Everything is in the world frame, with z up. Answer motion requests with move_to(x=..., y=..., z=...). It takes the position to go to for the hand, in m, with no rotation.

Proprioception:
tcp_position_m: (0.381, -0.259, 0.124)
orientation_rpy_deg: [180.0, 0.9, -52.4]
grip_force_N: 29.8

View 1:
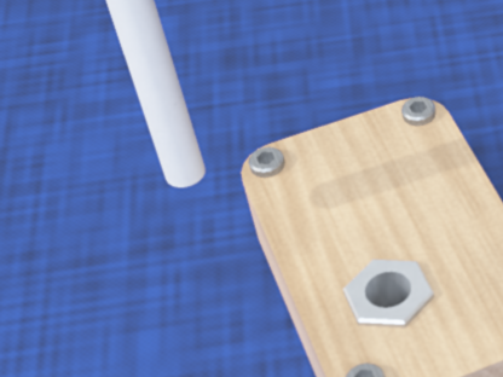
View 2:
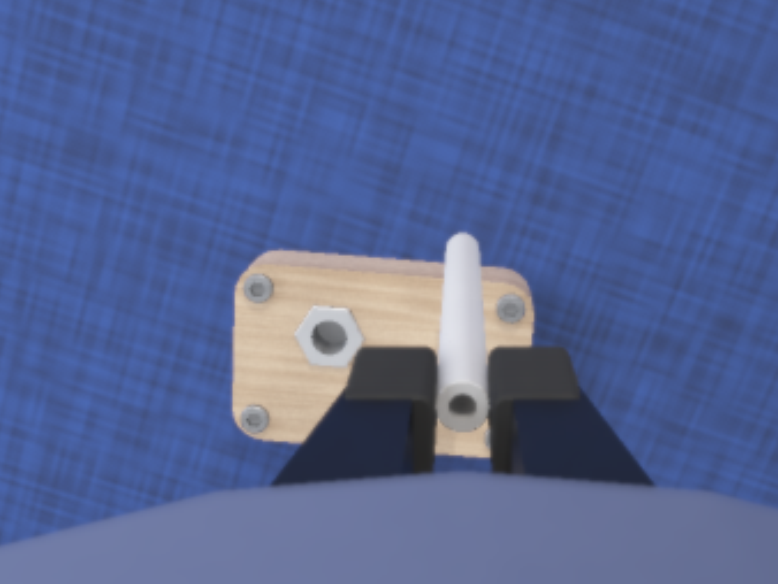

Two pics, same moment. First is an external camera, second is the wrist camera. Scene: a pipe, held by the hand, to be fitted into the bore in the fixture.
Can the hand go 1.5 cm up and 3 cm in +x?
move_to(x=0.411, y=-0.259, z=0.139)
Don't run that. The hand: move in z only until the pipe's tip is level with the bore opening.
move_to(x=0.381, y=-0.259, z=0.109)
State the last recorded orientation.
[180.0, 0.9, -52.4]
